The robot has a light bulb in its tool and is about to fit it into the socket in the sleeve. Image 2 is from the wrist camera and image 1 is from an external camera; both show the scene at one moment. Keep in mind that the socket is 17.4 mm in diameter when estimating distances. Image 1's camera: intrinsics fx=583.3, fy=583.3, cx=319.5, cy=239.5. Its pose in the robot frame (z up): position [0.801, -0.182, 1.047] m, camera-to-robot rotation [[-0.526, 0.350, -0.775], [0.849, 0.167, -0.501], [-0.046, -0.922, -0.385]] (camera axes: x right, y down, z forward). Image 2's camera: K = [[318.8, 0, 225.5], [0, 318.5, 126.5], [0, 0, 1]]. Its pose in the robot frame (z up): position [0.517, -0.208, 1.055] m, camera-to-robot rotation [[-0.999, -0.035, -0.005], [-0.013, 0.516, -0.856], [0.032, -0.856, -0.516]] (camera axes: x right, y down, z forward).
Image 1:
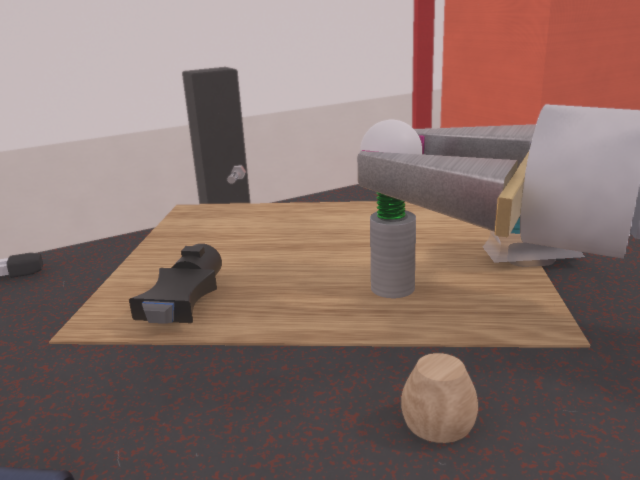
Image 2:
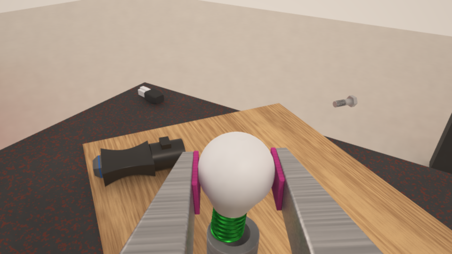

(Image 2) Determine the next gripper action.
Tilt the light bulb's top 4° left and 3° toward the camera, pivoting on its leading end. Shift the light bulb 3 mm right and 1 mm away from the camera. Then slide it straight in.
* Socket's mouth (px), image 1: [392, 216]
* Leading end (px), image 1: [391, 216]
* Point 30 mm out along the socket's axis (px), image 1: [393, 166]
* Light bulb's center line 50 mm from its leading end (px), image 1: [390, 128]
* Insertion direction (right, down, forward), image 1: [0.05, 0.92, 0.39]
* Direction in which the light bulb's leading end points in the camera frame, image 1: [0.04, 0.95, 0.30]
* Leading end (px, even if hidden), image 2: [226, 230]
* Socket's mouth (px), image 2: [233, 232]
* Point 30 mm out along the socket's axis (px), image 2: [236, 186]
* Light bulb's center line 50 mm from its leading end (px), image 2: [239, 146]
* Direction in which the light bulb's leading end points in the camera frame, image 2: [-0.11, 0.87, 0.48]
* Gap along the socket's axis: 1 mm
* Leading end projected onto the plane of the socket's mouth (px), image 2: [226, 232]
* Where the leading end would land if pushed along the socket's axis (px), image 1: [391, 218]
